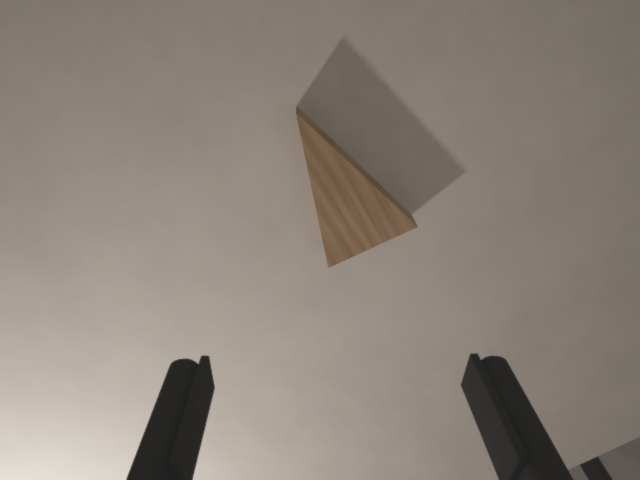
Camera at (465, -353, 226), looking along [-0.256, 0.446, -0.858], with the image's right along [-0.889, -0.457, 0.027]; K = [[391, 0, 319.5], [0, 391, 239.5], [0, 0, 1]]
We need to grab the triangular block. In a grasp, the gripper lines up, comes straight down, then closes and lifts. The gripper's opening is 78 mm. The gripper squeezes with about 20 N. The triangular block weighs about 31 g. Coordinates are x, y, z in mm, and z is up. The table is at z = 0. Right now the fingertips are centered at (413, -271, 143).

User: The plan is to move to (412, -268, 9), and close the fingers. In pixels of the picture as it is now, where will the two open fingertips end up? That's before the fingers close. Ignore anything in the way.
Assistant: (259, 197) and (387, 197)

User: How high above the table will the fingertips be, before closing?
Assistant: 9 mm

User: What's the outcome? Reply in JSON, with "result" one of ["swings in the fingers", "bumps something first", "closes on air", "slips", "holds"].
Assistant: {"result": "bumps something first"}

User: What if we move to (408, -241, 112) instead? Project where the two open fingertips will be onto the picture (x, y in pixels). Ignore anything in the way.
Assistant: (216, 357) and (404, 356)

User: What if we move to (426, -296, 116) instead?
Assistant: (218, 246) and (453, 246)

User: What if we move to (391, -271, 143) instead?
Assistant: (279, 392) and (519, 389)

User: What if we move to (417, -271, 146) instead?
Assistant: (199, 374) and (458, 371)
